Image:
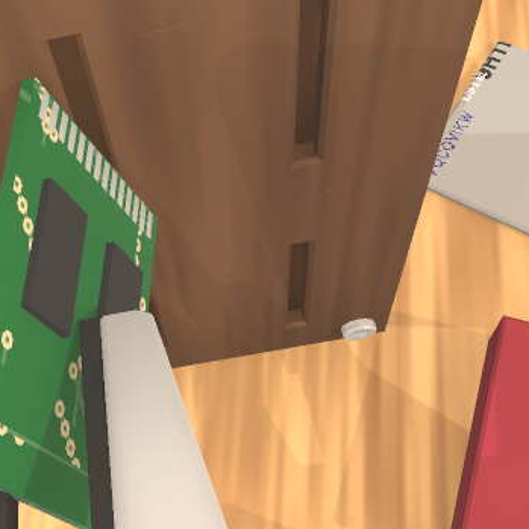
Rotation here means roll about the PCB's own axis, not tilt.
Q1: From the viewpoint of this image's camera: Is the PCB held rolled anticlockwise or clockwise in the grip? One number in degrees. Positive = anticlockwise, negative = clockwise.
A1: +18
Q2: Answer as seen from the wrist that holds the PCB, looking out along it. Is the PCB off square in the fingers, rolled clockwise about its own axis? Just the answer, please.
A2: No
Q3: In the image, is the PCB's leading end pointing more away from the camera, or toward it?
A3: Away
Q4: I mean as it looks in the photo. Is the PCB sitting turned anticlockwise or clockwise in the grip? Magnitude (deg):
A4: Anticlockwise, 18°
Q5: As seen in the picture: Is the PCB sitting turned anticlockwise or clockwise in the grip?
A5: Anticlockwise
